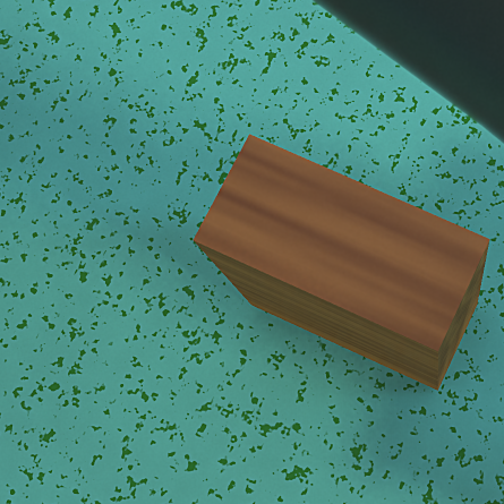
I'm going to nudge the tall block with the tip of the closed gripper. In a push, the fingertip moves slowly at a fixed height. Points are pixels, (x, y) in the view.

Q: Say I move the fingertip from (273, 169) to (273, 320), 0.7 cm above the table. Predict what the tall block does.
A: It slides, and turns counterclockwise by about 35° (seen from above).
